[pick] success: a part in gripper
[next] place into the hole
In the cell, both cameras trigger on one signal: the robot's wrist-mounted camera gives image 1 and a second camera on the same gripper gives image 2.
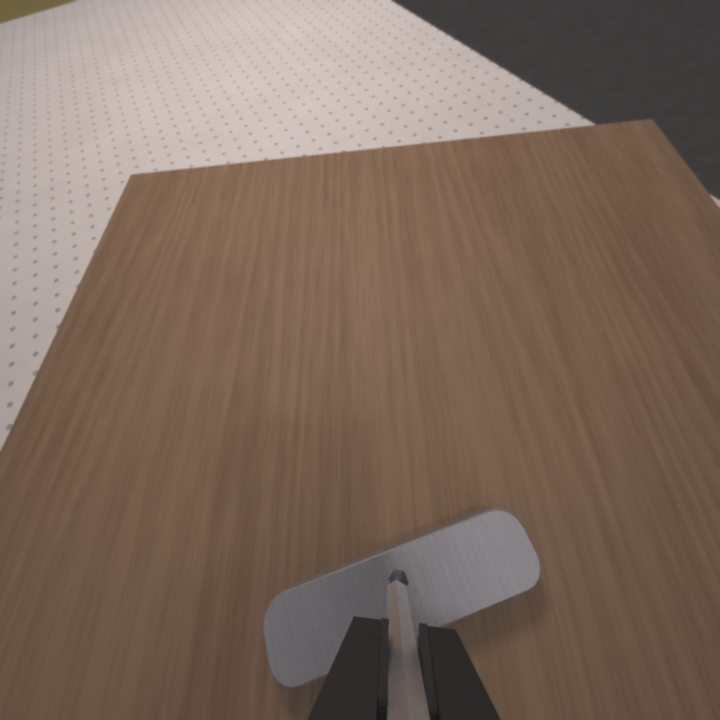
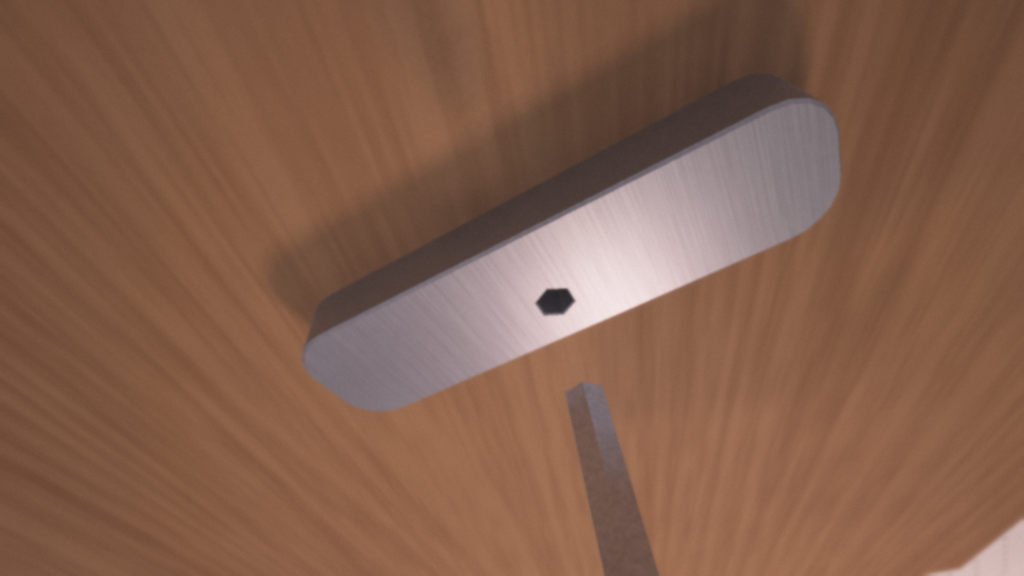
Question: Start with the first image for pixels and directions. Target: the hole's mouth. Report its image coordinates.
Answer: [398, 581]
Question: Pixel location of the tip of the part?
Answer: [396, 591]
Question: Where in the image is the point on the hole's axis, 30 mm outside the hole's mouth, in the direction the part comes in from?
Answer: [401, 604]
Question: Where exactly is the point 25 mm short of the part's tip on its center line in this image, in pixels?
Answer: [400, 628]
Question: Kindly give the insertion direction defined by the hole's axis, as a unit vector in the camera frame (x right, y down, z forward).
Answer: [0.09, 0.43, 0.90]
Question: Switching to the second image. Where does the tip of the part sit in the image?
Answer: [584, 394]
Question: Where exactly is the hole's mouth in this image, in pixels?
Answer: [555, 302]
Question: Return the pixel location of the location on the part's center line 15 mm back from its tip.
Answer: [606, 481]
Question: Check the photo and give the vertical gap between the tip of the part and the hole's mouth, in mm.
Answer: 21
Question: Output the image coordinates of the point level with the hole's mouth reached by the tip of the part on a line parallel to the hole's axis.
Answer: [561, 305]
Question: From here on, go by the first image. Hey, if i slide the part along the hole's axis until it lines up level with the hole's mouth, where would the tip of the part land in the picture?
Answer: [395, 577]
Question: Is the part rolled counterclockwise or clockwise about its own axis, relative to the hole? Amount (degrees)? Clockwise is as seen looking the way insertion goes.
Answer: 16 deg clockwise
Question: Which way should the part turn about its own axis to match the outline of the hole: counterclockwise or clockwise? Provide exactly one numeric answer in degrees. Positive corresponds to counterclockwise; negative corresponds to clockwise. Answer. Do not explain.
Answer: 16
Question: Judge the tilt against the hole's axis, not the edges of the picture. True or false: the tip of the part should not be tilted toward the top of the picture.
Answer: True
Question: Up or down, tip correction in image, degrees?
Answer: Down 4°
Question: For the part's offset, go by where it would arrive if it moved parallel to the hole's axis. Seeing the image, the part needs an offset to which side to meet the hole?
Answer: The right
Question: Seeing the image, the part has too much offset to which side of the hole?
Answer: The left
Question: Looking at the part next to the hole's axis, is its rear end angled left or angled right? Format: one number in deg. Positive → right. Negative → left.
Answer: 1
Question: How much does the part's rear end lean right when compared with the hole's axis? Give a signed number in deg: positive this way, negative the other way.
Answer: 1
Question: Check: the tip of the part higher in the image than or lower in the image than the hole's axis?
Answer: higher
